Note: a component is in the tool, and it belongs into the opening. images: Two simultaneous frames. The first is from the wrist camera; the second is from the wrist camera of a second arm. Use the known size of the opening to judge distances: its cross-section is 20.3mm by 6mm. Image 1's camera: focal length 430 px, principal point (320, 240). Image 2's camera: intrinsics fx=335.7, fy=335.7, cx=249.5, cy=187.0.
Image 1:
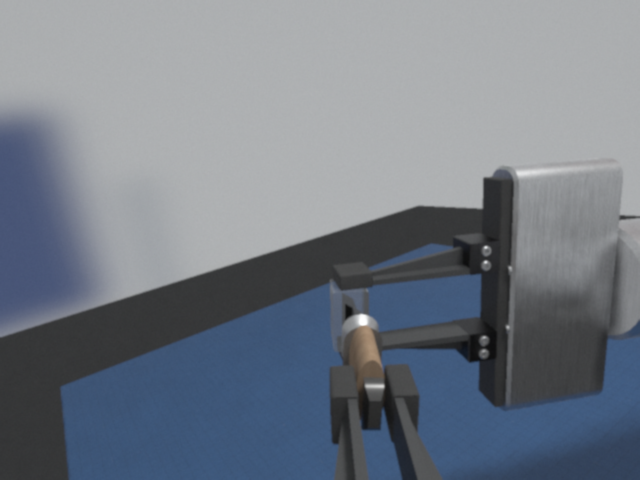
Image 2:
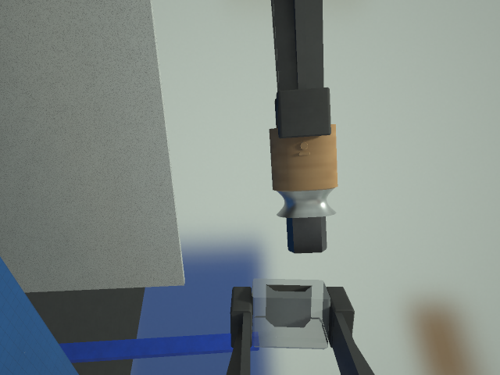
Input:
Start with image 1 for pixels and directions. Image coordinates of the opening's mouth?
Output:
(351, 322)

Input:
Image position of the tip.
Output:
(356, 322)

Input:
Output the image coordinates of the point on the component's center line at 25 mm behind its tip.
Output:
(361, 351)

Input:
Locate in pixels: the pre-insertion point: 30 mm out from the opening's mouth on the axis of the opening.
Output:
(359, 349)

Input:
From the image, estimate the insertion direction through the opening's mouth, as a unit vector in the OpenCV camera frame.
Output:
[-0.05, -0.22, 0.97]

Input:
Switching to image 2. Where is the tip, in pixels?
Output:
(307, 251)

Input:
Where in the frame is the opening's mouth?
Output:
(289, 288)

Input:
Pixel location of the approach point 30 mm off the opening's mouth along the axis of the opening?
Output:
(291, 221)

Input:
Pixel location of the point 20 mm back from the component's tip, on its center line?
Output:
(305, 205)

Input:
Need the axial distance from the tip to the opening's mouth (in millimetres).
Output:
17

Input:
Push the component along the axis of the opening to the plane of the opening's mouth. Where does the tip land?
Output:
(306, 289)

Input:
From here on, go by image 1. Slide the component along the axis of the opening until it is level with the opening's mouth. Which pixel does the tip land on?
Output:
(351, 308)

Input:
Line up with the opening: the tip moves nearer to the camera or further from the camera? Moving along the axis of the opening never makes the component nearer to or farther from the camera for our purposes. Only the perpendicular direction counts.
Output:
further

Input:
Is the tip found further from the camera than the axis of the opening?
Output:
no

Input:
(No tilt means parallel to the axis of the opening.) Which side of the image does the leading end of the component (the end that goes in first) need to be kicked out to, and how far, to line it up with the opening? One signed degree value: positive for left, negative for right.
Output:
3.2°

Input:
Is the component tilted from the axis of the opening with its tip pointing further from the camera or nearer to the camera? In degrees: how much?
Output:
3.4° nearer

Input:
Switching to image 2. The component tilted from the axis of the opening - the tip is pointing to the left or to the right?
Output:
right
